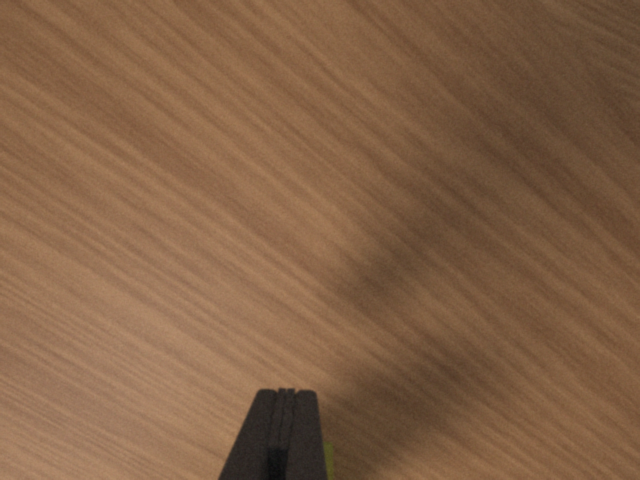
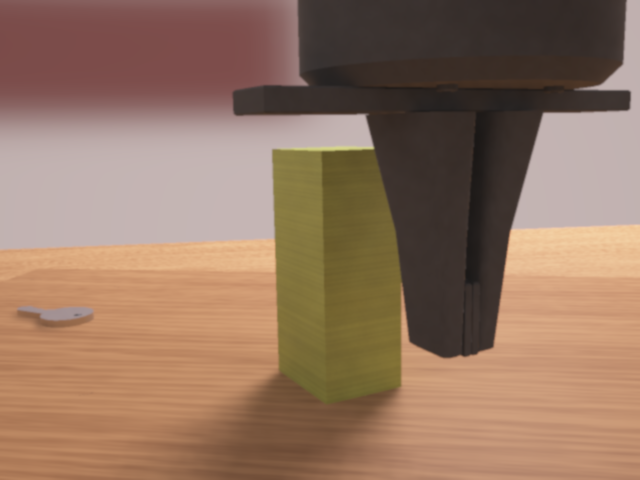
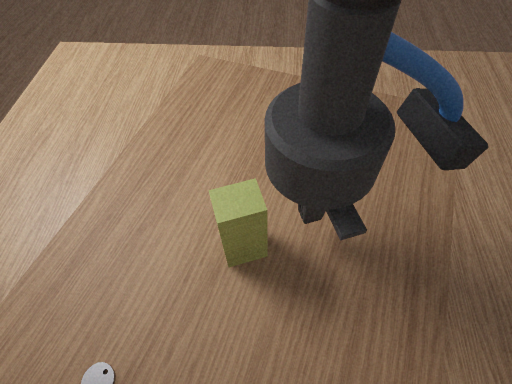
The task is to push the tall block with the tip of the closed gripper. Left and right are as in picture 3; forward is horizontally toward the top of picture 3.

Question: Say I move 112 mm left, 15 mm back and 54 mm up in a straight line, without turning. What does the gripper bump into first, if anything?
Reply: The tall block
